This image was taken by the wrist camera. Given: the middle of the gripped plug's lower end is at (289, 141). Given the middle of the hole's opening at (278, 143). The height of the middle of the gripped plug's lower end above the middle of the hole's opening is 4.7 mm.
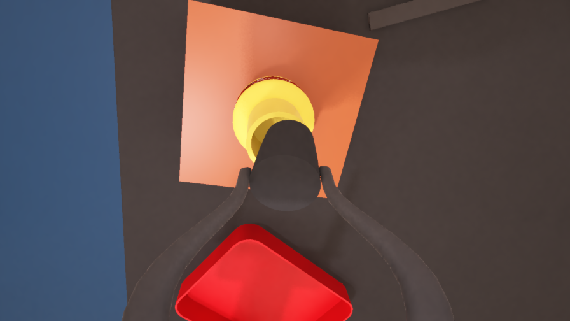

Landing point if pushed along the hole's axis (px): (288, 139)
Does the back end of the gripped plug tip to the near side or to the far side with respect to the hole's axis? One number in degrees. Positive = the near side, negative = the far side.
-9
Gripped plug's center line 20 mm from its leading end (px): (287, 160)
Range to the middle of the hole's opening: 17.9 cm
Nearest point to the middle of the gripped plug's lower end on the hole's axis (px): (279, 146)
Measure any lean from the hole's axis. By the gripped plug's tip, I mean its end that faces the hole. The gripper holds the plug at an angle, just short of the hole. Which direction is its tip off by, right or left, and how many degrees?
Right, 11 degrees
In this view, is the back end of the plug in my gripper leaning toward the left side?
Yes
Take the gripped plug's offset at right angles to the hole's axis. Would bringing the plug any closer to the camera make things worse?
Yes
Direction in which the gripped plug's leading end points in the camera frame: [0.06, -0.57, 0.82]
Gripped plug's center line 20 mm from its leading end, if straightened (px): (293, 154)
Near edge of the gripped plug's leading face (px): (283, 120)
